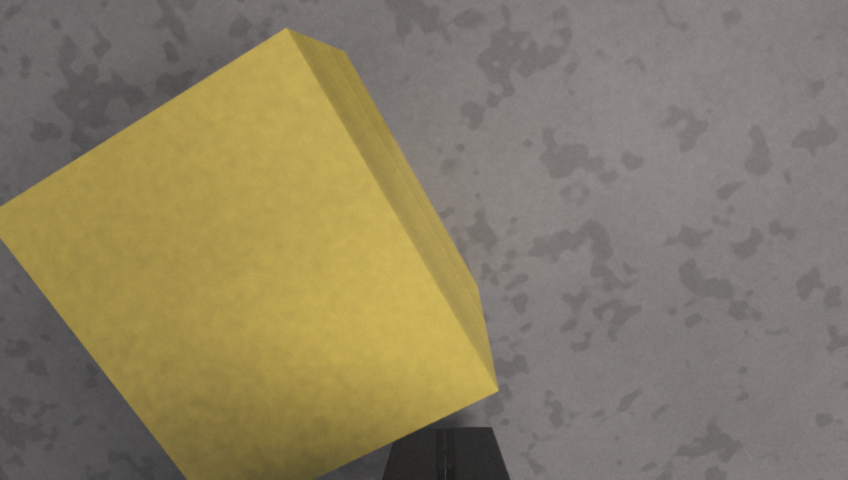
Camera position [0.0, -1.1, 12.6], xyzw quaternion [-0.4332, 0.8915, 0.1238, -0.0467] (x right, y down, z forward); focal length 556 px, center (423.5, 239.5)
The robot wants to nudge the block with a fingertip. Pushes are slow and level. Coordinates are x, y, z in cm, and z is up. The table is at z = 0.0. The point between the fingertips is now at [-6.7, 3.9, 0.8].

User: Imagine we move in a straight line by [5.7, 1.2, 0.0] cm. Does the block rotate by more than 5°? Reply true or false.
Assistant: true

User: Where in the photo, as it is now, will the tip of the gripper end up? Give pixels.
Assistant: [249, 298]

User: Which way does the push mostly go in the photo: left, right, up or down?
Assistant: left

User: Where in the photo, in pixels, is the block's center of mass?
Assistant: [290, 259]
